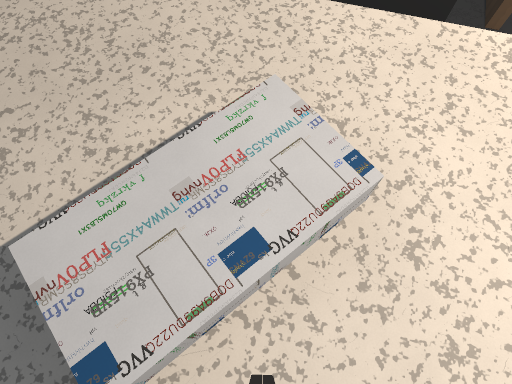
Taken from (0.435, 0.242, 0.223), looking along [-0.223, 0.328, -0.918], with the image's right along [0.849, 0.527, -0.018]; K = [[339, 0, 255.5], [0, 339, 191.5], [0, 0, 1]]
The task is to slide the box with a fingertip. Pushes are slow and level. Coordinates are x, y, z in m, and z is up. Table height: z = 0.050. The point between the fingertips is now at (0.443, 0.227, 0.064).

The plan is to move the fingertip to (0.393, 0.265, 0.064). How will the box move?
It slides along with almost no turn.
